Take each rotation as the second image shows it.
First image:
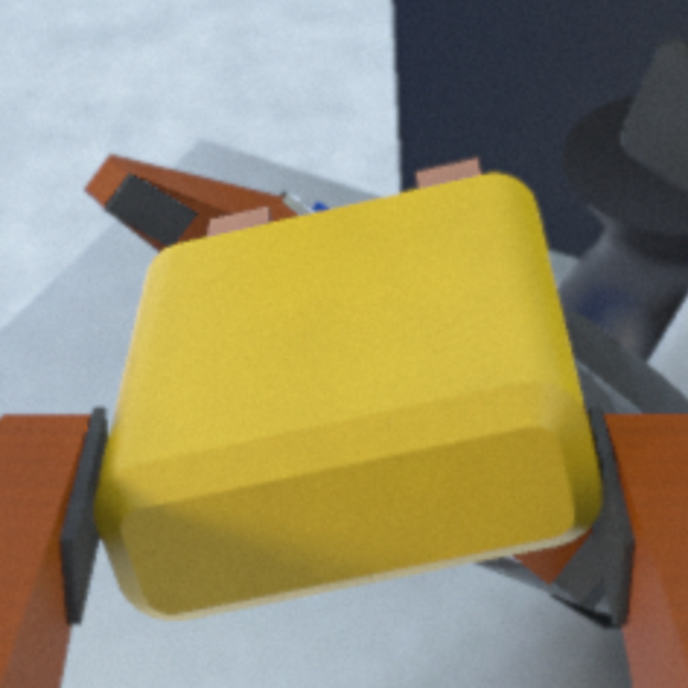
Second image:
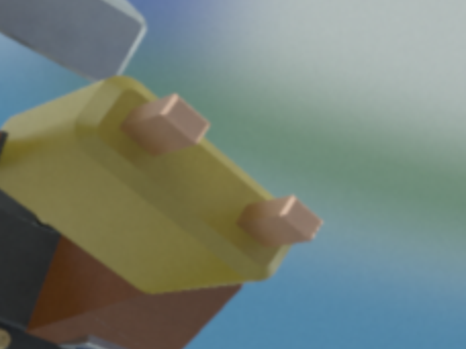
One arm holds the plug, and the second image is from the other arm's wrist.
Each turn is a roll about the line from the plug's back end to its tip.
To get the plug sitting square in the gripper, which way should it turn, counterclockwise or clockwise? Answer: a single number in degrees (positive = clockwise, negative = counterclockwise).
-14

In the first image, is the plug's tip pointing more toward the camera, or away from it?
Away

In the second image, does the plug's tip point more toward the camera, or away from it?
Toward

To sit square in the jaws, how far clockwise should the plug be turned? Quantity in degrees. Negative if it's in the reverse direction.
-14
